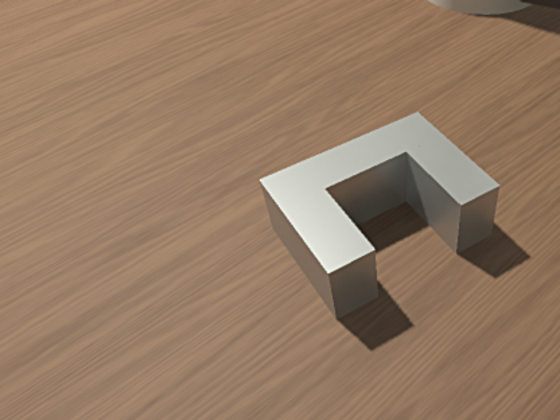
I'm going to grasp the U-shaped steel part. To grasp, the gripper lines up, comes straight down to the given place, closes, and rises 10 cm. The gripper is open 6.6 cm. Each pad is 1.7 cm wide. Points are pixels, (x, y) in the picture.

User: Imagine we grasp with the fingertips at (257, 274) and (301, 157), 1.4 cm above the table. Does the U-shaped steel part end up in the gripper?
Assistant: No.
